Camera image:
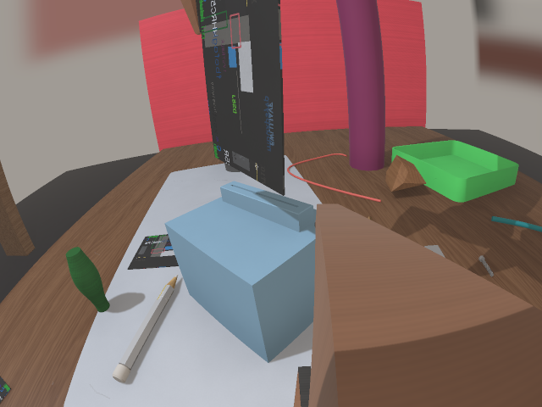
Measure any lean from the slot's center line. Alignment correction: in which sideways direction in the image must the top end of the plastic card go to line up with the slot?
Left
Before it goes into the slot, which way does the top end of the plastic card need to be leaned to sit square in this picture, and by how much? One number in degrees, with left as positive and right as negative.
3°
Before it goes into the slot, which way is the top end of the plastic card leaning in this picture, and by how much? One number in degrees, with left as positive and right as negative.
-3°
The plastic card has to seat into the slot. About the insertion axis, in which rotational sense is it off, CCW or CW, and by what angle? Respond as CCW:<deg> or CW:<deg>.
CW:6
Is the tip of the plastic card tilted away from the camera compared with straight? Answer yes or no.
yes
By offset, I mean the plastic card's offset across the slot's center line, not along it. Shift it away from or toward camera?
Away
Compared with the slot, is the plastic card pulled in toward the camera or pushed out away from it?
Pulled in
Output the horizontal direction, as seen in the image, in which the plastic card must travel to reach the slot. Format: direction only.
right
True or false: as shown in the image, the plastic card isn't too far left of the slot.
False
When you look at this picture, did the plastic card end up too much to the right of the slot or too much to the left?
left
